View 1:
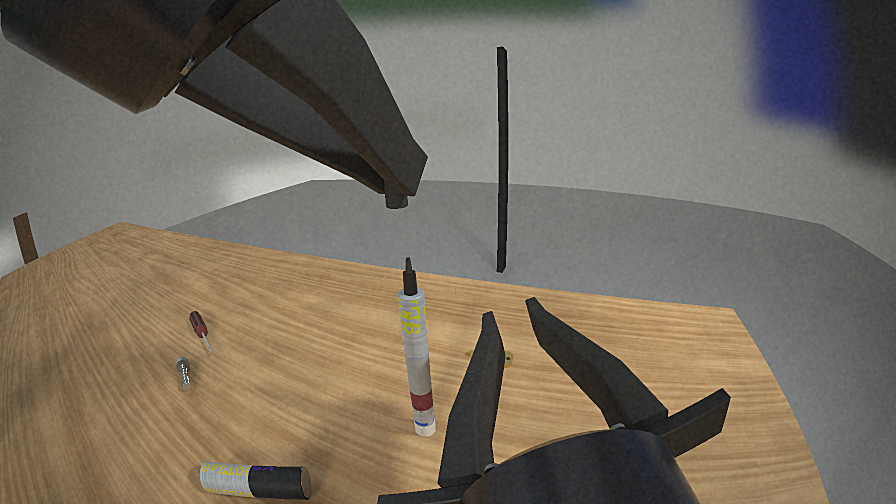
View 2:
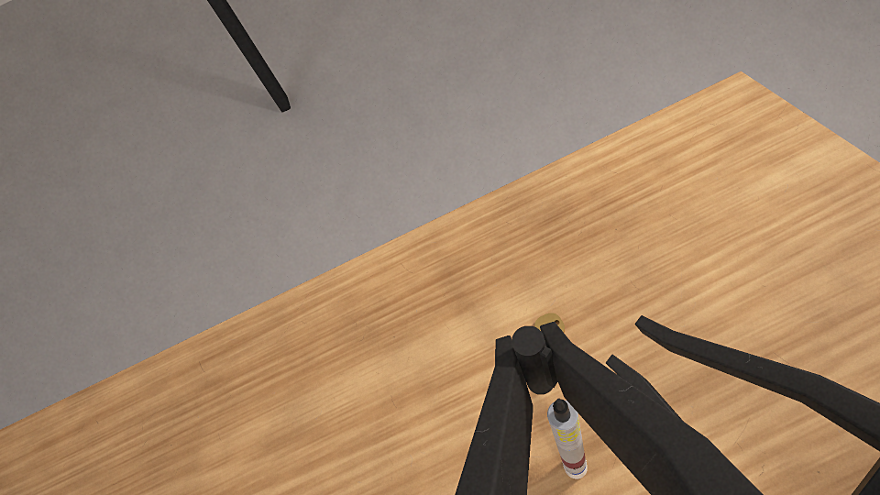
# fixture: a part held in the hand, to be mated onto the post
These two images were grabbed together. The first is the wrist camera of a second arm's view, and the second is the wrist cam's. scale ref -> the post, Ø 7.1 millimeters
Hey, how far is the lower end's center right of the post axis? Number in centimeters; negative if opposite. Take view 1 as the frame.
-0.3
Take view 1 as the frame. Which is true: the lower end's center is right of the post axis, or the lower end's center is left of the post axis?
Left
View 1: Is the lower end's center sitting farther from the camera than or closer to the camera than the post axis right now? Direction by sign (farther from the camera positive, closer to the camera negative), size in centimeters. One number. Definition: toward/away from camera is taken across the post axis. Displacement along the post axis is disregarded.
0.4
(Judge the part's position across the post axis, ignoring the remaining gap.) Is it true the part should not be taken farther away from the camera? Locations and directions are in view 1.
Yes
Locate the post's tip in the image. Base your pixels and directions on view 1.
(407, 258)
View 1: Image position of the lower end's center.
(397, 206)
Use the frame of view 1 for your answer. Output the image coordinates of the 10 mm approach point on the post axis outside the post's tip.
(406, 238)
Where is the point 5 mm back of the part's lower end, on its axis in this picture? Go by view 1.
(396, 195)
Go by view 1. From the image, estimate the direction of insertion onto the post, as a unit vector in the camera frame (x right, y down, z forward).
[0.02, 0.93, 0.36]
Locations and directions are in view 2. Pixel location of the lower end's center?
(540, 381)
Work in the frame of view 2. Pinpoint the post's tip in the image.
(559, 400)
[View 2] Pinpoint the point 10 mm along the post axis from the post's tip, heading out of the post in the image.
(557, 392)
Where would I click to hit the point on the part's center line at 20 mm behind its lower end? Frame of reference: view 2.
(534, 361)
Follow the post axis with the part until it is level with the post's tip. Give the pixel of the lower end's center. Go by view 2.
(547, 402)
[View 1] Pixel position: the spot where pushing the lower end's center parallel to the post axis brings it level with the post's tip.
(400, 255)
